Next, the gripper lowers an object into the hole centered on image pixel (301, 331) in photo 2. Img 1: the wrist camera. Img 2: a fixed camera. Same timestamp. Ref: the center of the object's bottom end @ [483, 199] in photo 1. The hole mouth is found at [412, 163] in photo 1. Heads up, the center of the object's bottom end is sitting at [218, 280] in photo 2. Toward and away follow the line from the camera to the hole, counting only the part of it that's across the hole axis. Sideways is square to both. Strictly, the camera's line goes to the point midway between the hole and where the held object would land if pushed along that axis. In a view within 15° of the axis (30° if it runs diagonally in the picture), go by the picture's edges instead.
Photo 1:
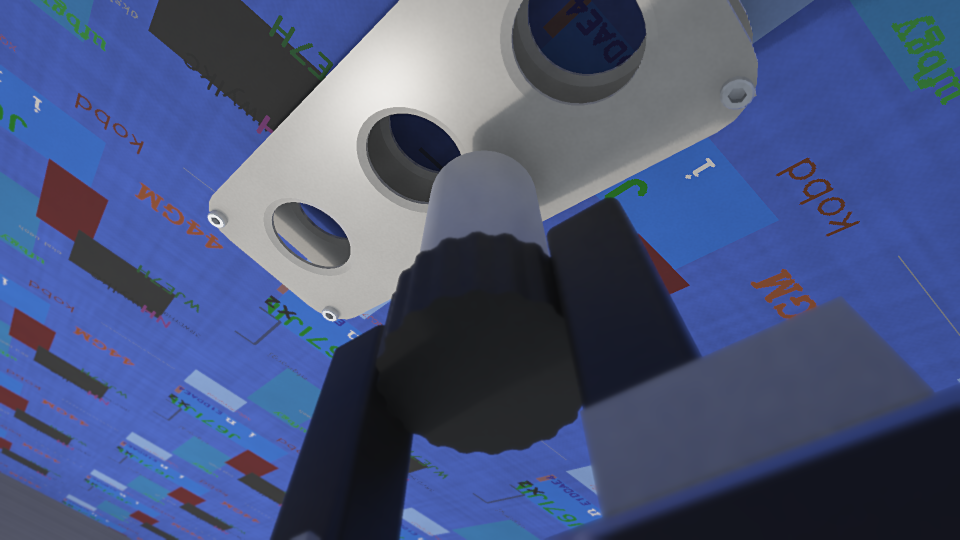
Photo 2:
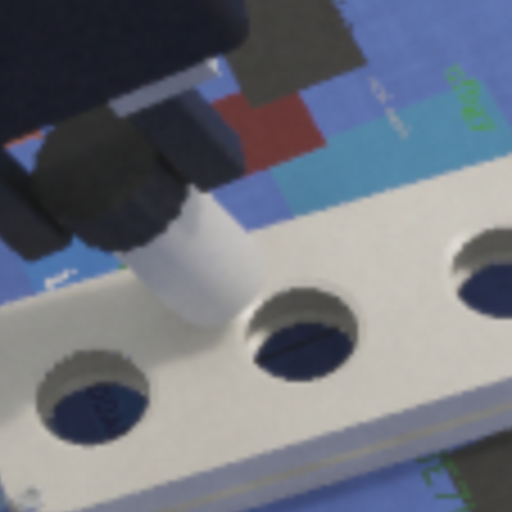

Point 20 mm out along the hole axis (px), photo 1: [378, 214]
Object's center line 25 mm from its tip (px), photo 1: [484, 257]
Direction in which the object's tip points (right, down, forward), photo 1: [0.00, -0.53, 0.85]
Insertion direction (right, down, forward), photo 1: [0.28, -0.67, 0.69]
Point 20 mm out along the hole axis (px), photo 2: [293, 281]
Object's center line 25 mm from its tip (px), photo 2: [166, 229]
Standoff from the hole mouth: 8 mm
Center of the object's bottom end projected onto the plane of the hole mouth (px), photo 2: [222, 300]
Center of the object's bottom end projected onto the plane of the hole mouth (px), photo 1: [492, 179]

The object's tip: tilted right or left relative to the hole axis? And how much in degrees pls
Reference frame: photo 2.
20° right

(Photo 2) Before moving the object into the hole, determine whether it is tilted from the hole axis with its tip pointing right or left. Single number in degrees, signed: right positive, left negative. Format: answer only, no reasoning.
20

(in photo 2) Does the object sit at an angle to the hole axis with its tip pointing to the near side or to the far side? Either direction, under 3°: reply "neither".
neither

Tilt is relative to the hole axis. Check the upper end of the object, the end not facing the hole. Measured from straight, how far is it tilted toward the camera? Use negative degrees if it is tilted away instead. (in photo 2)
2°

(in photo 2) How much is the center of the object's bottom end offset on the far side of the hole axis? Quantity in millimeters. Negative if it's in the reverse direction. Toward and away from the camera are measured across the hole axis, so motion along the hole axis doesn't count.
12

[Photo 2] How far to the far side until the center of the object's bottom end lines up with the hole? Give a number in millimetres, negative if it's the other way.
-12
